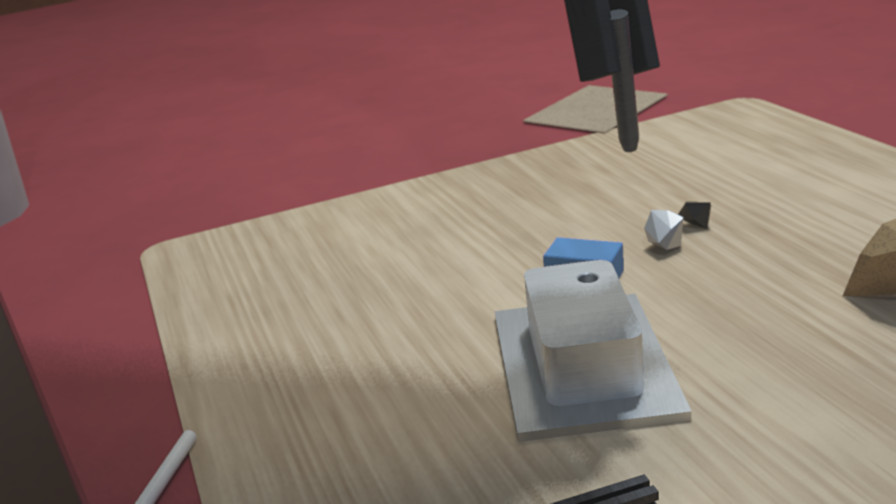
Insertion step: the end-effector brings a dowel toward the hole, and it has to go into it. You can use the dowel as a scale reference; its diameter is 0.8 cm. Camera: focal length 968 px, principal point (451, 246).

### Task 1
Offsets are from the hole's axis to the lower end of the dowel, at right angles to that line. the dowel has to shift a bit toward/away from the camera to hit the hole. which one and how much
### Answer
away, 21.0 mm

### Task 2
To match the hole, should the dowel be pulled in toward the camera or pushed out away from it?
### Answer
Pushed out

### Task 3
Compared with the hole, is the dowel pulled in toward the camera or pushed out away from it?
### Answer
Pulled in

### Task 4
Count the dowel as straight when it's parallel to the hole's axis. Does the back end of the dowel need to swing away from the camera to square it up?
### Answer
Yes

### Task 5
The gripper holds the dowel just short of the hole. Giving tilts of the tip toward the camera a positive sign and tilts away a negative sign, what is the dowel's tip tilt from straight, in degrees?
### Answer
-10.5°

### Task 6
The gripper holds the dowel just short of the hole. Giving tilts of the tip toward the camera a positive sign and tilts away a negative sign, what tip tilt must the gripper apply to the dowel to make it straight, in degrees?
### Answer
+10.5°

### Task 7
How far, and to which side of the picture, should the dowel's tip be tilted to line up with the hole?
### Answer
3.5° to the left

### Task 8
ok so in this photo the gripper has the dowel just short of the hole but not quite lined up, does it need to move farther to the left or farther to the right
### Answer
farther to the left

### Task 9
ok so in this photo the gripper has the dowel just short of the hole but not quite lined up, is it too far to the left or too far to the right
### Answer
too far to the right
